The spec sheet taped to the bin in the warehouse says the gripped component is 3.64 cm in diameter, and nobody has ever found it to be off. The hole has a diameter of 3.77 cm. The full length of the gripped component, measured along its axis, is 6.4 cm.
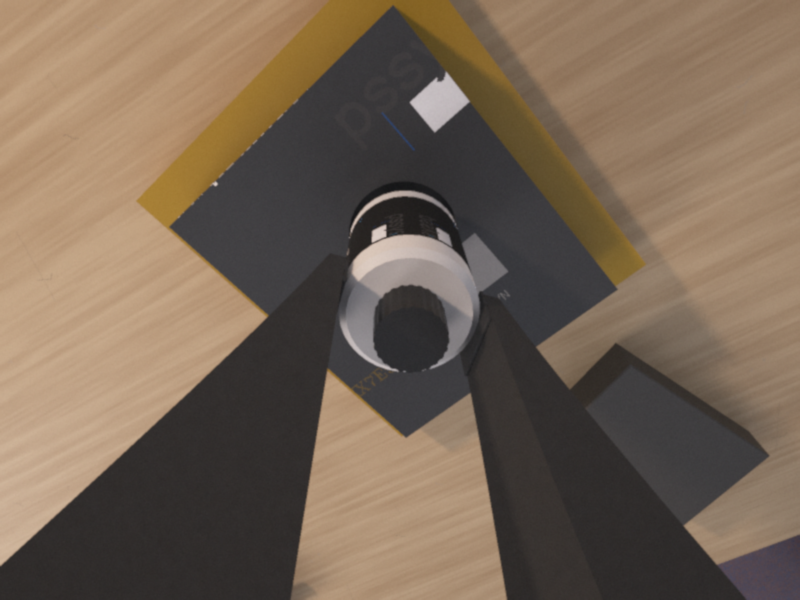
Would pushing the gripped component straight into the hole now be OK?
Yes. It's lined up and straight, so guide it straight in.
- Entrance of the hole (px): (403, 234)
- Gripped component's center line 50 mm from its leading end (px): (409, 312)
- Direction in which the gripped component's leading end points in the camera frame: [-0.02, -0.45, 0.89]
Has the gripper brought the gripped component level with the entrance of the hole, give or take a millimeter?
No
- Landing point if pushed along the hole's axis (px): (403, 235)
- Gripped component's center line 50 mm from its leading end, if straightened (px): (408, 311)
